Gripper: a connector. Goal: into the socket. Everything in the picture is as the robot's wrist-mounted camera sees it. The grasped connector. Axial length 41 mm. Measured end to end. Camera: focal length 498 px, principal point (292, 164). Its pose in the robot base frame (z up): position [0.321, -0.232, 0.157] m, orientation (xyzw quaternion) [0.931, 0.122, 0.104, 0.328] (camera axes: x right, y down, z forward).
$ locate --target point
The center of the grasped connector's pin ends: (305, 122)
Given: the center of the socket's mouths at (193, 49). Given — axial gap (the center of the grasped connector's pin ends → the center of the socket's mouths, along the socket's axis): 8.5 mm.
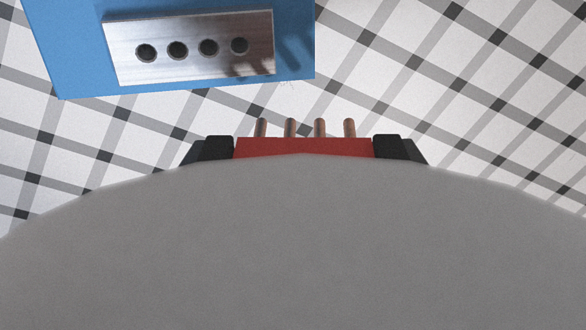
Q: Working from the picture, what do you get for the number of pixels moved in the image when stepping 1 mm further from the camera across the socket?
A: 3.6
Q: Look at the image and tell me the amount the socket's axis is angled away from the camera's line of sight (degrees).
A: 27
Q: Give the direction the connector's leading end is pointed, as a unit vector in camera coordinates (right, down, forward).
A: [0.04, -0.58, 0.81]
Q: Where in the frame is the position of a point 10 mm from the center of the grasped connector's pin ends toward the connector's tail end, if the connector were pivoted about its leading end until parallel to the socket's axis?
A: (310, 144)
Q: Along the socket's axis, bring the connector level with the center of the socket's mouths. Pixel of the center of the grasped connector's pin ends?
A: (301, 105)
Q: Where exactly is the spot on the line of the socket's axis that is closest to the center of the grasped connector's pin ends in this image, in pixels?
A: (191, 65)
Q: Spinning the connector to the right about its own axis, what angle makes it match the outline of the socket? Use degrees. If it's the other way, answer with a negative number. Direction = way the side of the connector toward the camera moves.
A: -1
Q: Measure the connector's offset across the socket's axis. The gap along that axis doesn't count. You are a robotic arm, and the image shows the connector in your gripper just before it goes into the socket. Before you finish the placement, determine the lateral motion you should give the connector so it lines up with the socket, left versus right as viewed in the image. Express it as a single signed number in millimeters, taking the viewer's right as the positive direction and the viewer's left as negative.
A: -27.8 mm
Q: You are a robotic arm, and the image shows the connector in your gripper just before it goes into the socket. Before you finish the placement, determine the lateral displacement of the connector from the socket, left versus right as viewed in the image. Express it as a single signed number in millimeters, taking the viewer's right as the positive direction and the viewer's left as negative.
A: +27.8 mm
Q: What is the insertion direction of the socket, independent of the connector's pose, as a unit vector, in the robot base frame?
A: [0.00, 0.00, -1.00]
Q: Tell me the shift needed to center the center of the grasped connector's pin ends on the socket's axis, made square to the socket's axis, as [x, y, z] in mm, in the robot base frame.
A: [-32.8, 9.9, 0.0]
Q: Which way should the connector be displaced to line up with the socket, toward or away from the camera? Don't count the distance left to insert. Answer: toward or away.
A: toward
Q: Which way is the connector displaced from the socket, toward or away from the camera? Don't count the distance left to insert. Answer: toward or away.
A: away
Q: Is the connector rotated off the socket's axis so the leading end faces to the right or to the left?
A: Right
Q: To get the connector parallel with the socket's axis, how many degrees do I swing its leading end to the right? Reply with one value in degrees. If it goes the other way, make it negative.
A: -8
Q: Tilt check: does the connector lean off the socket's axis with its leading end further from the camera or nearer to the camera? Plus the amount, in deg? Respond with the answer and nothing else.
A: 4 deg further
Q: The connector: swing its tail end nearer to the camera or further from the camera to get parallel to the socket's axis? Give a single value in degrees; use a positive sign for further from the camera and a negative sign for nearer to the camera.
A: 4
